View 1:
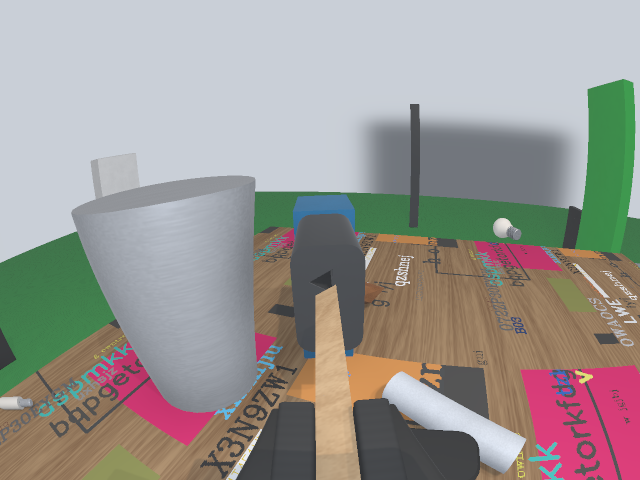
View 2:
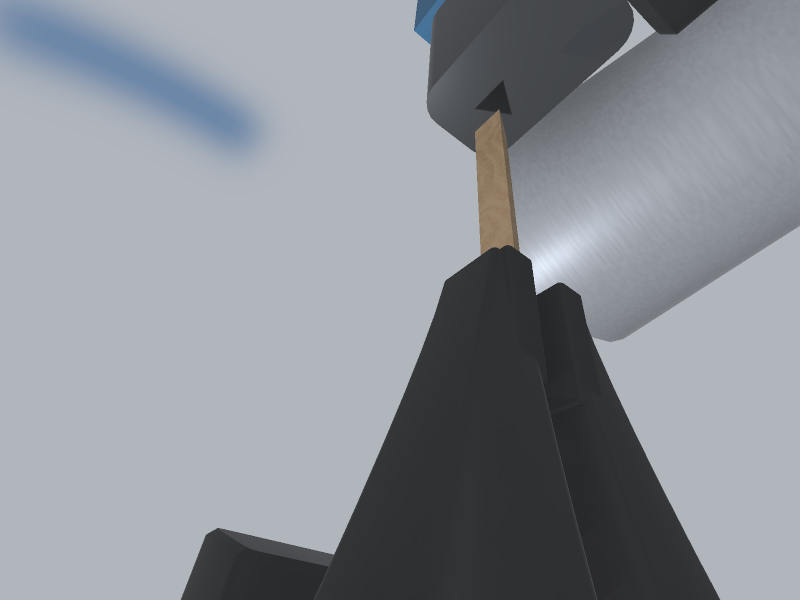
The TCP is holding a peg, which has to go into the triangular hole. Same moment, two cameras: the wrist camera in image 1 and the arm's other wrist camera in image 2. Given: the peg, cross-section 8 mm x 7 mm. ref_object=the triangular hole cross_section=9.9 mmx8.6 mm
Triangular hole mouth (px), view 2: [496, 101]
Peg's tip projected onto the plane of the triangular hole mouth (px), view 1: [327, 279]
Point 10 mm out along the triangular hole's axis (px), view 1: [325, 294]
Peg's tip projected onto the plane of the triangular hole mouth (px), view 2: [491, 101]
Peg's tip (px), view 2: [493, 126]
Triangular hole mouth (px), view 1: [324, 281]
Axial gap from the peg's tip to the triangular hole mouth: 11.9 mm
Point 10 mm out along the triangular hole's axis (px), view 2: [498, 122]
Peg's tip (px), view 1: [329, 295]
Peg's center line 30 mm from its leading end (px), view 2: [500, 206]
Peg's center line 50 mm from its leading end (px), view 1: [338, 414]
